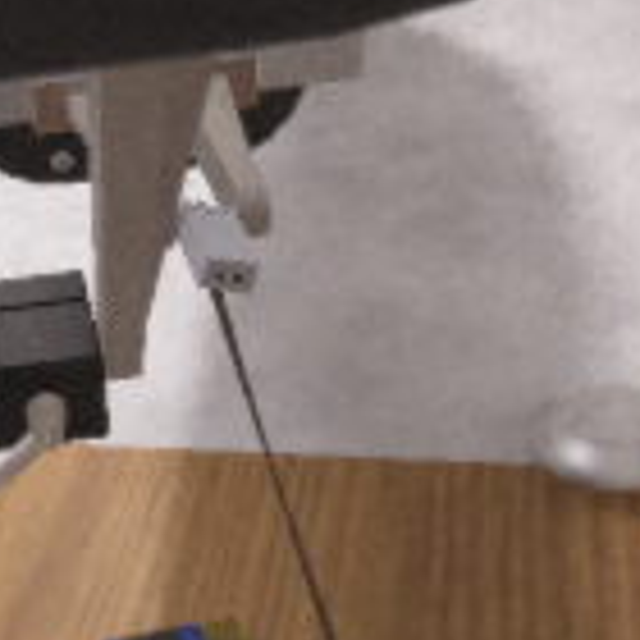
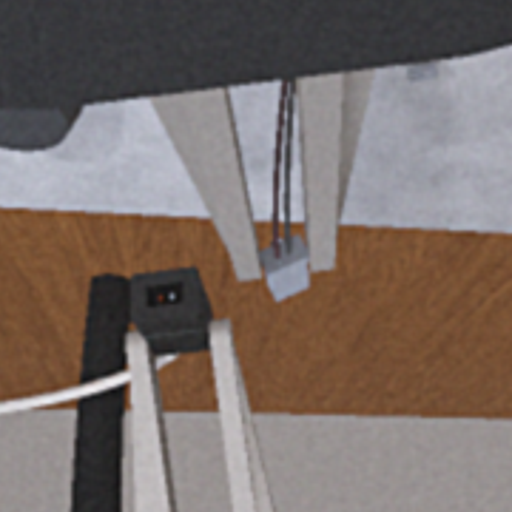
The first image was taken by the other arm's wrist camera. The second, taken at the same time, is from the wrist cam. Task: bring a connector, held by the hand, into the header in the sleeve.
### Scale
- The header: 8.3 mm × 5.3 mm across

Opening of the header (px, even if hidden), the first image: (33, 315)
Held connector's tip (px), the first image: (229, 276)
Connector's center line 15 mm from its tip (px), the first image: (206, 227)
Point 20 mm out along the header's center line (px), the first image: (24, 252)
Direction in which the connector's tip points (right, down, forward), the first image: [0.09, 0.56, -0.82]
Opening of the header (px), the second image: (165, 294)
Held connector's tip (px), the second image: (288, 285)
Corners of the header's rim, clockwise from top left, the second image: (146, 286), (182, 281), (183, 302), (147, 307)
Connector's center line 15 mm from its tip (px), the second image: (284, 258)
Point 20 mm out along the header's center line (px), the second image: (144, 254)
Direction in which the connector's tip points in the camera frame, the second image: [0.06, 0.41, 0.91]
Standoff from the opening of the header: 0.4 mm
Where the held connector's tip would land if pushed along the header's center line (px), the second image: (288, 285)
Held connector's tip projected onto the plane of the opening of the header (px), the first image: (229, 278)
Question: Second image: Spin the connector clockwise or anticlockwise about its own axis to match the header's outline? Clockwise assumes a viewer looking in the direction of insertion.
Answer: Clockwise
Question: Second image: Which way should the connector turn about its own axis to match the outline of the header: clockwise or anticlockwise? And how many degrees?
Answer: Clockwise, 18 degrees
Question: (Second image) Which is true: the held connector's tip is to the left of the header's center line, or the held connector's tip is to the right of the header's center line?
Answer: Right
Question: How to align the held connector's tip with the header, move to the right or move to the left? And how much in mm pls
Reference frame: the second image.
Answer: Left, 26.9 mm
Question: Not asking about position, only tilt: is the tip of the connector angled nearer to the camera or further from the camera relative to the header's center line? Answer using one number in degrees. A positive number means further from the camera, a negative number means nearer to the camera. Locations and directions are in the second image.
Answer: 3
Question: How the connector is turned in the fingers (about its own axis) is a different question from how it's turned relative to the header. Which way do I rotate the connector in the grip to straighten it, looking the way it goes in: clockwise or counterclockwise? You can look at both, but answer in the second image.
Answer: clockwise
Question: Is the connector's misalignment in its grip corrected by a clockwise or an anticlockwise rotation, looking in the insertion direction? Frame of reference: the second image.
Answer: Clockwise
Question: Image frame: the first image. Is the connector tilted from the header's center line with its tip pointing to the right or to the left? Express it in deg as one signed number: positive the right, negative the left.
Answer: 0
